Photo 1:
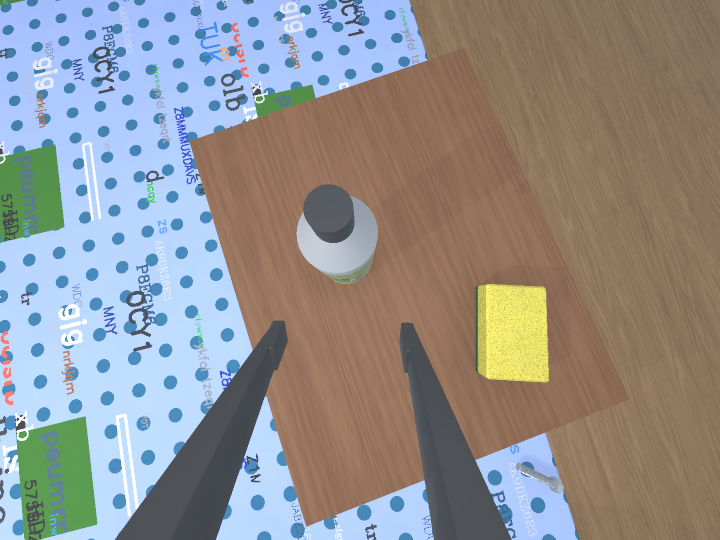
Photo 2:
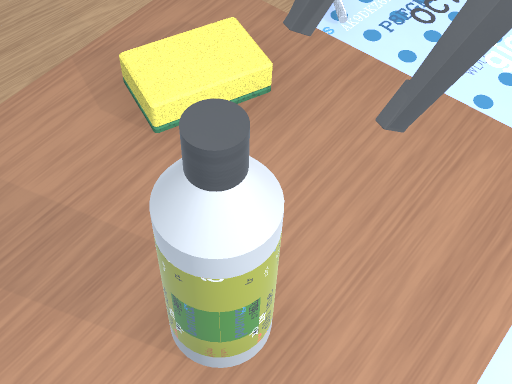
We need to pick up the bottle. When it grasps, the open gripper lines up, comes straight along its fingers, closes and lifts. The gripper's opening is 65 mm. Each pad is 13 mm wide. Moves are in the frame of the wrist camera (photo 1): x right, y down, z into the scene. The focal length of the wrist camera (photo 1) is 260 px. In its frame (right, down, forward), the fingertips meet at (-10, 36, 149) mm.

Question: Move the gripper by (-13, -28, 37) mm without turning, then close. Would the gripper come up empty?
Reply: Yes.

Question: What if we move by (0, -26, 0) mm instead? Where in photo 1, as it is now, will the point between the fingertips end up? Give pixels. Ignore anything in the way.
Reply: (342, 285)

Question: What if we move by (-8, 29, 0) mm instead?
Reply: (329, 382)

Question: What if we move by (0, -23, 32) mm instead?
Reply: (346, 288)

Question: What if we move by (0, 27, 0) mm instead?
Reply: (343, 379)
